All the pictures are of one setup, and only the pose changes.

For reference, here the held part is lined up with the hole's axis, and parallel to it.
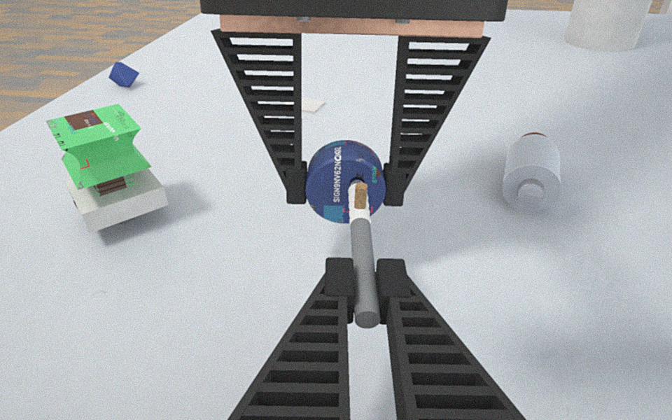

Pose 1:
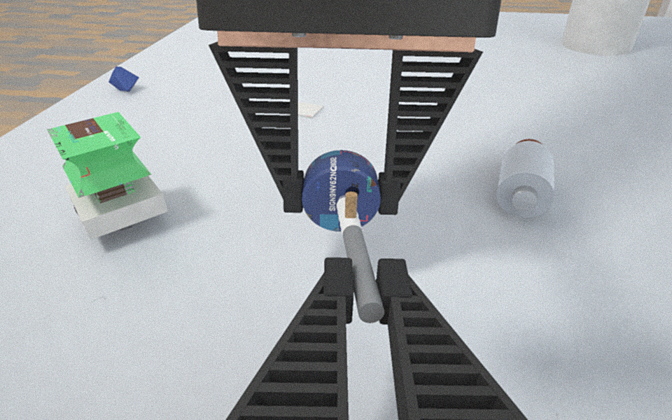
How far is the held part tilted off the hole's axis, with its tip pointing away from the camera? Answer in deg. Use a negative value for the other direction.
7.7

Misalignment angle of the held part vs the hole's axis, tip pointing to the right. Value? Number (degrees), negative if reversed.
-5.2
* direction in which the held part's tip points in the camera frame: [-0.08, -0.45, 0.89]
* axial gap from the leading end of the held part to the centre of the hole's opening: 2.9 mm

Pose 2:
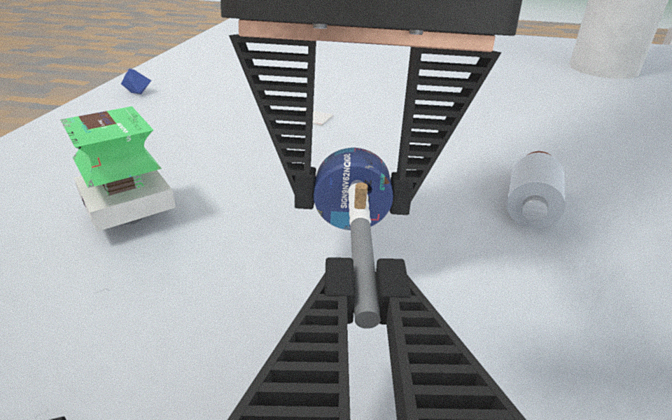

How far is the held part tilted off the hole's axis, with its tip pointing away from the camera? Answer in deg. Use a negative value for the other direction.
-2.4

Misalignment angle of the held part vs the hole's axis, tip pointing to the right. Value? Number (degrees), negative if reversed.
-1.1
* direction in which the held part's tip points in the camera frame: [0.00, -0.57, 0.82]
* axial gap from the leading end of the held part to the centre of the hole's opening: 1.8 mm

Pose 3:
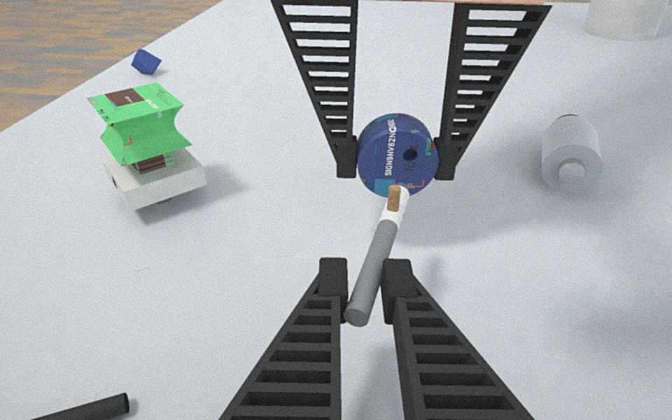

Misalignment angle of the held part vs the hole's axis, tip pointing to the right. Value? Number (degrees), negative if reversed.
16.3
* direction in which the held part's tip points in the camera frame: [0.30, -0.55, 0.78]
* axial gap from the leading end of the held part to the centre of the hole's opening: 8.5 mm

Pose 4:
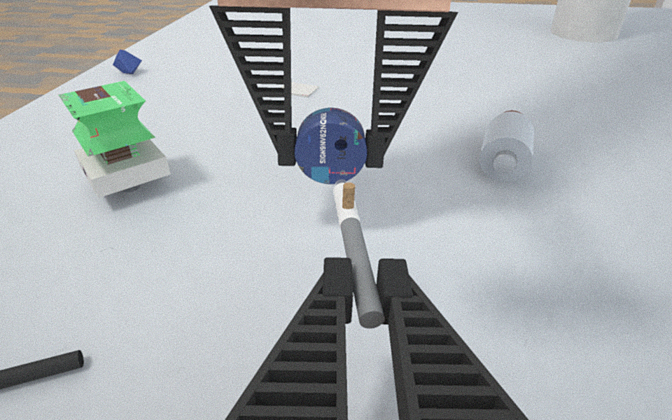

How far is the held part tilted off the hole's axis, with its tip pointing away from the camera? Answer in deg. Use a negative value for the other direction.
-0.6

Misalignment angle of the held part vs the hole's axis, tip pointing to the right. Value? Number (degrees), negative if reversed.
-6.3
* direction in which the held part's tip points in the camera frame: [-0.11, -0.57, 0.81]
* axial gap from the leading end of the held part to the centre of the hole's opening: 29.4 mm
